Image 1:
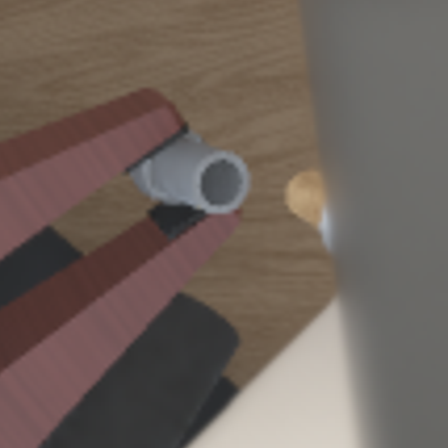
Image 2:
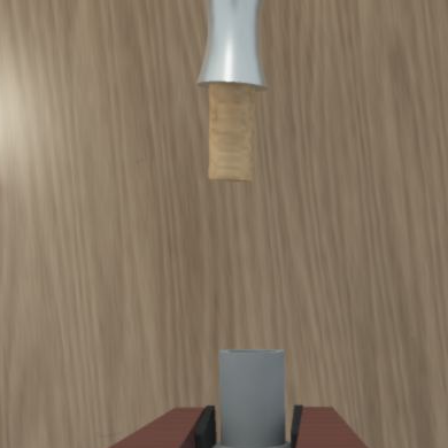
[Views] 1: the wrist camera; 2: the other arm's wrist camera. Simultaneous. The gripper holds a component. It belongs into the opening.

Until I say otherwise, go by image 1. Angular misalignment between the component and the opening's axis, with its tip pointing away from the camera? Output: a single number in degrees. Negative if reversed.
0
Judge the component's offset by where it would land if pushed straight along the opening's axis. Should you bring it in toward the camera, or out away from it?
Out away from it
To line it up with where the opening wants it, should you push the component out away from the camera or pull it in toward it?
Push out
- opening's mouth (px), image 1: [221, 183]
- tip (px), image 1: [306, 192]
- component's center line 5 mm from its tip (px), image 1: [321, 201]
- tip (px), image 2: [231, 180]
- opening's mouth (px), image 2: [251, 351]
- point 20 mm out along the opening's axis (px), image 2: [249, 233]
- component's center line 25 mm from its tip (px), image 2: [233, 24]
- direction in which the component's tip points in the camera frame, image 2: [-0.05, 0.98, 0.21]
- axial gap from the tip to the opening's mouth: 29.1 mm
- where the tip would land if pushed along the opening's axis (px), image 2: [234, 350]
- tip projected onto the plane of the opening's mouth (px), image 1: [219, 162]
